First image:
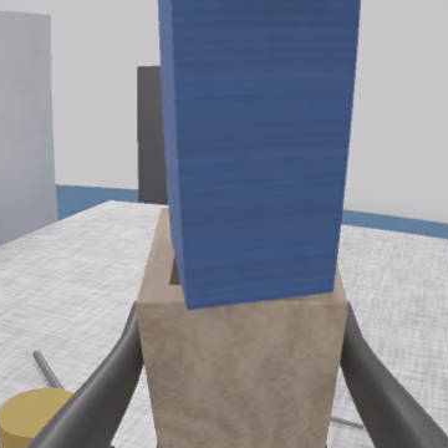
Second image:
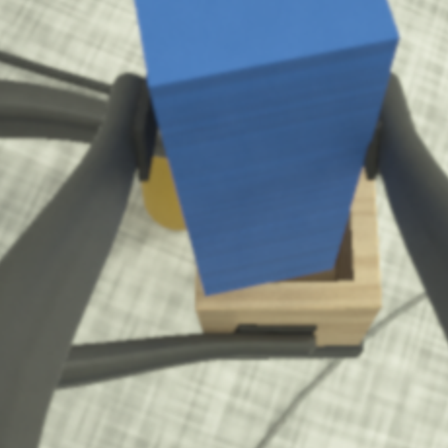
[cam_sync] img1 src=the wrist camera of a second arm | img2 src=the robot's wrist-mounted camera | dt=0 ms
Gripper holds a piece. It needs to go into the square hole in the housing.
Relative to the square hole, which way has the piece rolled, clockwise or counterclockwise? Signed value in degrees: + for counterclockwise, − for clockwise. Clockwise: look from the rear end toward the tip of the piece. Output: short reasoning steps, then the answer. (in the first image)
Across its tip, its midline runs from (177, 269) to (310, 254)
Matched to the square hole, that would run from (177, 261) to (313, 262)
So it's rolled about 12° counterclockwise
=> 12
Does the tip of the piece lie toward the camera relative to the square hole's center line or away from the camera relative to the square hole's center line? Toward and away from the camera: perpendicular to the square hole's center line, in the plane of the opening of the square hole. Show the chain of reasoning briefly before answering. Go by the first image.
The first image: tip at (245, 261), square hole at (241, 247)
The second image: tip at (254, 222), square hole at (287, 220)
Let g be the gap along the axis, d the offset away from the first image's camera, and s the offset to the right in the first image
s ≈ 0.8 mm
In the first image it looks -2.9 mm out along the axis: 0.86 g + 0.51 d = -2.9
In the second image it looks -7.1 mm across the axis (right is positive): 0.99 d + 0.1 s = -7.1
Solving: g = 0.9 mm, d = -7.3 mm
=> Toward
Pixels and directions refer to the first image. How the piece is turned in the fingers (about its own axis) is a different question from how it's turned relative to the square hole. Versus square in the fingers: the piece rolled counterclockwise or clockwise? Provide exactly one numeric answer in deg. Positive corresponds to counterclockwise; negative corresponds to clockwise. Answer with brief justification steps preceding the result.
Across its tip, its midline runs from (177, 269) to (310, 254)
Square in the fingers, that would run from (177, 261) to (313, 262)
So it's rolled about 12° counterclockwise
=> 12
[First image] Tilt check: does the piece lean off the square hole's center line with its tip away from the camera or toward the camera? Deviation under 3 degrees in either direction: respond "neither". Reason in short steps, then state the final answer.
If it were straight, the piece would be seen about 58° from end-on
It's seen about 58° from end-on
Its rear end leans 58 - 58 = 0°
=> neither
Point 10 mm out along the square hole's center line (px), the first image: (241, 206)
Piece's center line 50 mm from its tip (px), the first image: (248, 14)
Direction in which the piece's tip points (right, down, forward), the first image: [-0.01, 0.80, 0.60]
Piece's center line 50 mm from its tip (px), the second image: (252, 132)
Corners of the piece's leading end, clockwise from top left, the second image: (180, 177), (301, 152), (332, 268), (205, 296)
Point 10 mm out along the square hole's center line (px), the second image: (288, 205)
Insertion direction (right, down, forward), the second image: [-0.02, 0.45, 0.89]
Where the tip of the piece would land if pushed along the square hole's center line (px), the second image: (255, 223)
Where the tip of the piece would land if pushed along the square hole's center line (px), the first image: (245, 265)
